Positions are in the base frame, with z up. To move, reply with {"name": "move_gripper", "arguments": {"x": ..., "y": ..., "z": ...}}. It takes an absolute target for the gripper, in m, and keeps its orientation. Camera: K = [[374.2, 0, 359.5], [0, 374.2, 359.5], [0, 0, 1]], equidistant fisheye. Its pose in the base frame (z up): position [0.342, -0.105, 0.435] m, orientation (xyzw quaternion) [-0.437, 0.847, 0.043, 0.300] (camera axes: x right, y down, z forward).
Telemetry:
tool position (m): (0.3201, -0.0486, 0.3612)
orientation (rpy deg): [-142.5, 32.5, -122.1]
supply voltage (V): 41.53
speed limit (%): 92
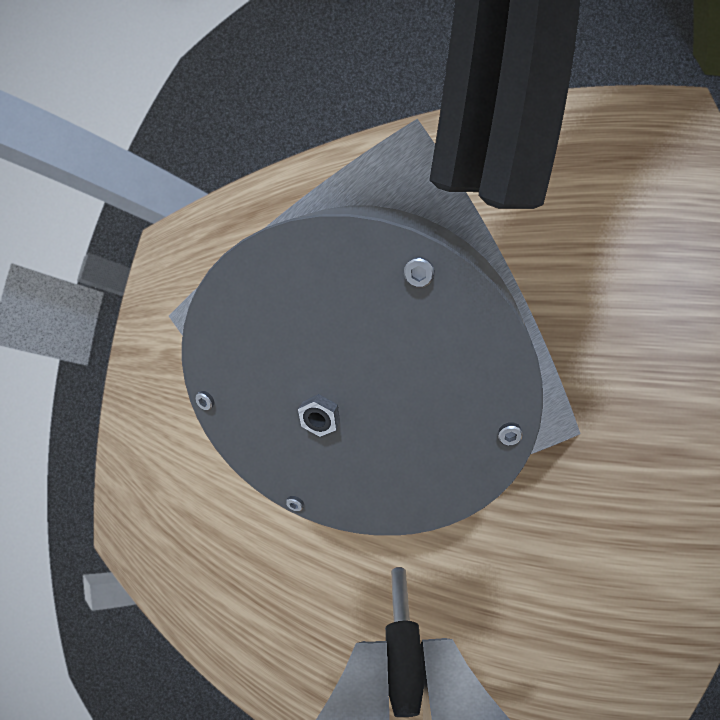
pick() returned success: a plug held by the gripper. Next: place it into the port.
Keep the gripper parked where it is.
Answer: {"name": "move_gripper", "arguments": {"x": 0.3201, "y": -0.0486, "z": 0.3612}}
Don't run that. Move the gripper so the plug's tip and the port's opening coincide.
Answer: {"name": "move_gripper", "arguments": {"x": 0.3629, "y": -0.0574, "z": 0.3774}}
